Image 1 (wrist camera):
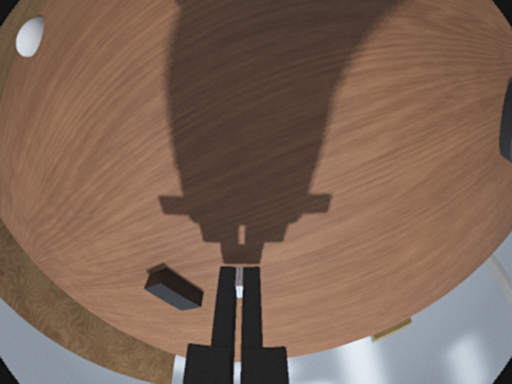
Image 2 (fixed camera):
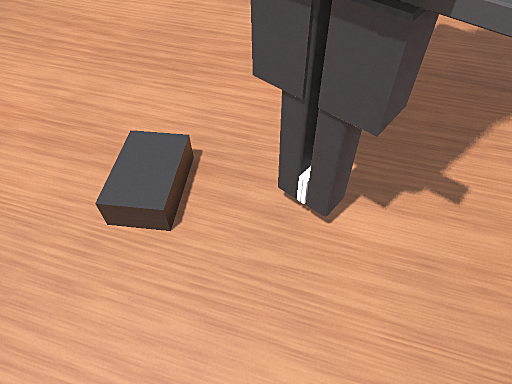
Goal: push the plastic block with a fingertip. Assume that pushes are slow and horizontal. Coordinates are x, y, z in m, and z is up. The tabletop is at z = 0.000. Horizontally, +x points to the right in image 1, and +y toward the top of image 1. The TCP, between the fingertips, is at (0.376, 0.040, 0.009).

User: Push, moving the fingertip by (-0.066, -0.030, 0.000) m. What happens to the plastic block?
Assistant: It slides, and turns counterclockwise by about 45° (seen from above).

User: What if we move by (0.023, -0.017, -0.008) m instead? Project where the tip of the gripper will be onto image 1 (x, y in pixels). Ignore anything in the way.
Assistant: (272, 275)

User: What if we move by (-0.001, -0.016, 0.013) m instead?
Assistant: (239, 299)

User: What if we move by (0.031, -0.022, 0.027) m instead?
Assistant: (287, 319)
